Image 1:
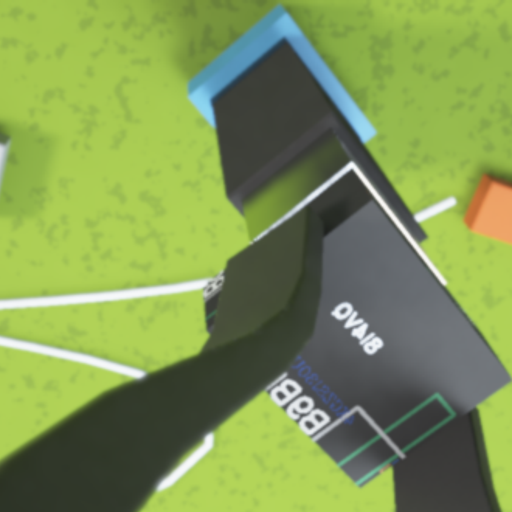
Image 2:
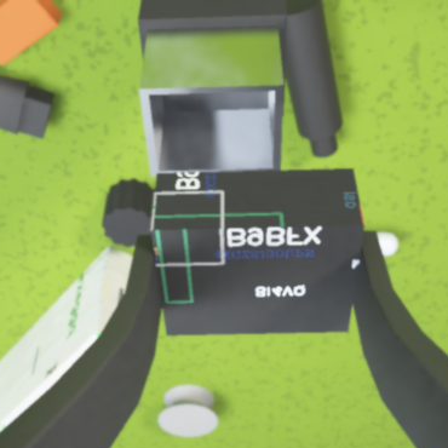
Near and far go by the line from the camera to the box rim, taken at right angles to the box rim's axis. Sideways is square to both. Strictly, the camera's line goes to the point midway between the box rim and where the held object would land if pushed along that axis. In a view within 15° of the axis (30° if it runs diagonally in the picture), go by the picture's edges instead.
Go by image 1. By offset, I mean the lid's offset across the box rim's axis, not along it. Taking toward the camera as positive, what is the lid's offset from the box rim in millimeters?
7.2 mm
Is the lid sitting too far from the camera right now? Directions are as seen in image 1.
No
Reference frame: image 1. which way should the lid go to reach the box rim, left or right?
right
